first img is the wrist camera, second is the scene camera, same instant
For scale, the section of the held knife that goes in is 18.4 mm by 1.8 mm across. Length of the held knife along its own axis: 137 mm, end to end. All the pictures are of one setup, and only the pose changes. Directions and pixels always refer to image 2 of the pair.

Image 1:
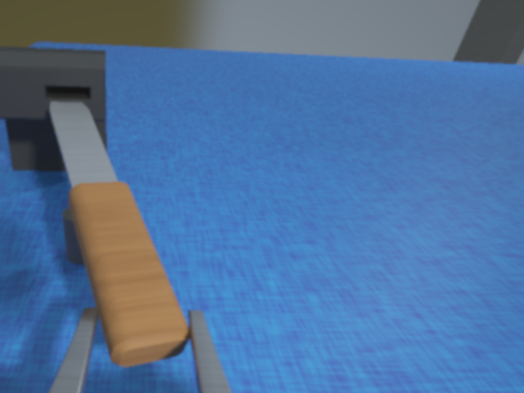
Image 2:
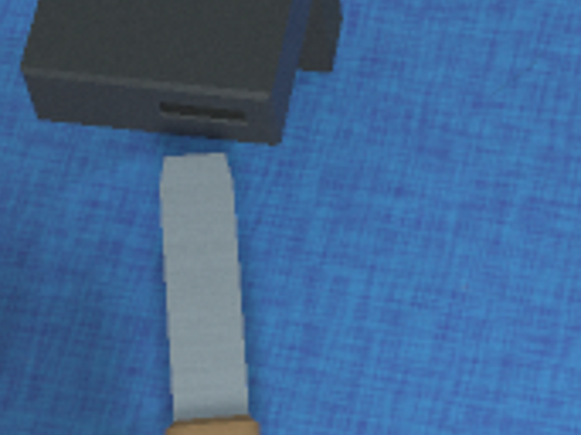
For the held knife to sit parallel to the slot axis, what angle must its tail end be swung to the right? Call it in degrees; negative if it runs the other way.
-16
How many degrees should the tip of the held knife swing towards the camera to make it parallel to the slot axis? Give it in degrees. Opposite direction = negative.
-12
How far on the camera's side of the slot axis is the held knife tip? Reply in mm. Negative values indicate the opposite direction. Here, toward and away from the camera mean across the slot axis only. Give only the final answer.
-2.1
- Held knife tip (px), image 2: (194, 155)
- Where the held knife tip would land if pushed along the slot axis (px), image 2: (203, 118)
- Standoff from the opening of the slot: 11.2 mm

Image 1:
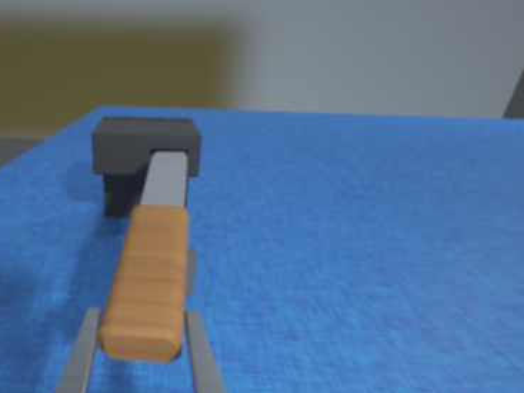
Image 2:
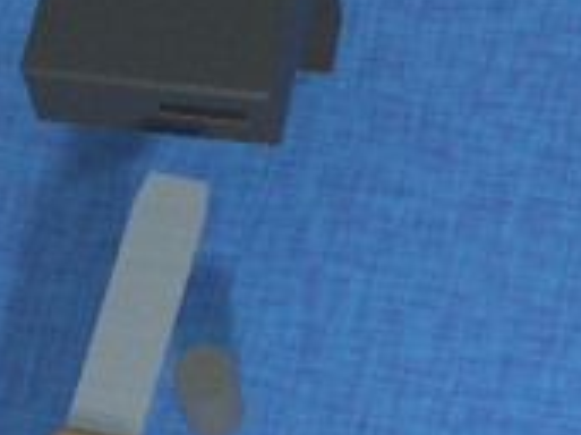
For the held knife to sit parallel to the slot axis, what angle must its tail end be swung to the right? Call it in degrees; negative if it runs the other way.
+3
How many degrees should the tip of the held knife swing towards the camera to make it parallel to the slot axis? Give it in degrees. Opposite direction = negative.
-11
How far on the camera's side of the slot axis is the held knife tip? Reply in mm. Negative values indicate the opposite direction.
+5.2
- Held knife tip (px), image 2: (179, 177)
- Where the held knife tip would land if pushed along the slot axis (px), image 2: (197, 101)
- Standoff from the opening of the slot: 22.5 mm
